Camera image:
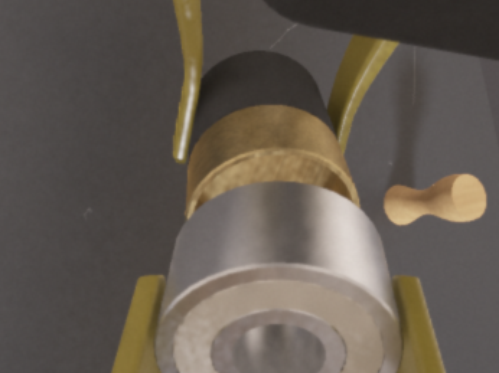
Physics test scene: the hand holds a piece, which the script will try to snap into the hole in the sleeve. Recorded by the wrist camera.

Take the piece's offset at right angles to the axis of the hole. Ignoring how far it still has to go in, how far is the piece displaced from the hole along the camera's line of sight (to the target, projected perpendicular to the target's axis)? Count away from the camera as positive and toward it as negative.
-11.9 mm
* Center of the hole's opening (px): [274, 222]
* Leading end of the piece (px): [278, 264]
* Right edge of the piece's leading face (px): [383, 256]
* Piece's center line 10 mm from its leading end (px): [278, 322]
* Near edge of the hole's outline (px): [264, 155]
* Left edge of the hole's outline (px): [193, 235]
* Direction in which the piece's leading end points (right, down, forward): [0.00, -0.45, 0.89]
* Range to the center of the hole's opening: 11.3 cm
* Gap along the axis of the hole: 22.3 mm
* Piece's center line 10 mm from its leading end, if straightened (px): [287, 321]
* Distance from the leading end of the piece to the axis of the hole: 11.9 mm
